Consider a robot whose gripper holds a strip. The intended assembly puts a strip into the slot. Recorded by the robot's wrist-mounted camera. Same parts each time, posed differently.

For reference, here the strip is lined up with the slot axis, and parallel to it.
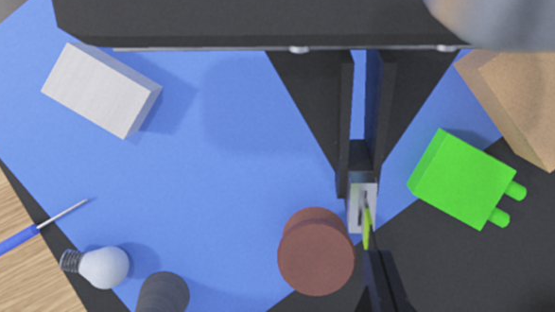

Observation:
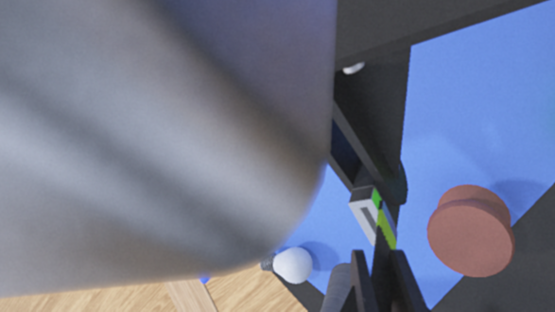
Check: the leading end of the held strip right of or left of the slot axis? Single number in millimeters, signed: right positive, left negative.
4.0
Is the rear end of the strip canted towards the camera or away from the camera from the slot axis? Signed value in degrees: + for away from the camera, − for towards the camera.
-9
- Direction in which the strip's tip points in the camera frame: [0.25, -0.36, 0.90]

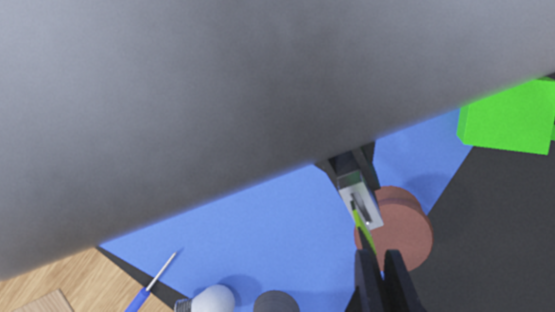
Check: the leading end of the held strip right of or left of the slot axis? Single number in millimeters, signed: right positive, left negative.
-0.9
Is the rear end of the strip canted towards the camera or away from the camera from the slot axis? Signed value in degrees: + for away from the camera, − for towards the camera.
-1
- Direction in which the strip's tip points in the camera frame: [-0.04, -0.38, 0.92]

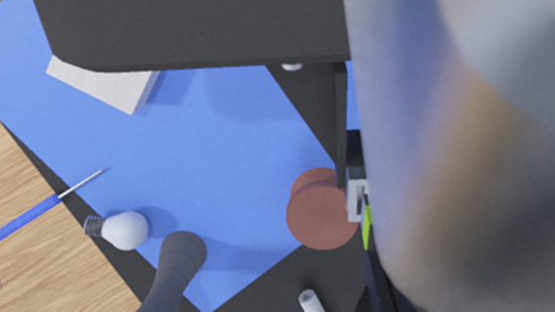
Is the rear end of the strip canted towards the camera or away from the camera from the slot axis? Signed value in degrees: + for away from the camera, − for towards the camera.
0
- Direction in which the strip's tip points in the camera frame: [0.00, -0.50, 0.87]

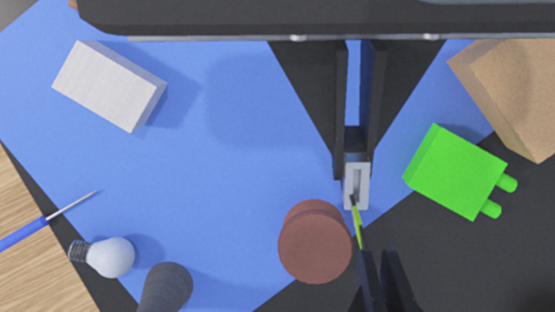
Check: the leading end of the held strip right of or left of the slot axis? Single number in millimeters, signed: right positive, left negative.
-2.3
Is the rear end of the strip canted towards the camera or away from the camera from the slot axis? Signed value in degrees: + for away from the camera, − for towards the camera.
11
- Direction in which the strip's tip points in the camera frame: [-0.11, -0.51, 0.85]

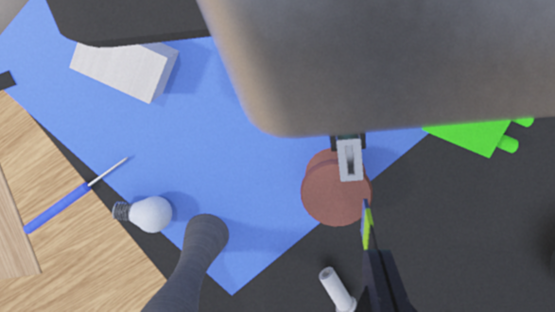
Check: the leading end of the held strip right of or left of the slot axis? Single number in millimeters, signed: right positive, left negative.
1.9
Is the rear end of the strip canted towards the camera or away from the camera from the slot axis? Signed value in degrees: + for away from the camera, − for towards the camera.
-8
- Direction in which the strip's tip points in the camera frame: [0.01, -0.37, 0.93]
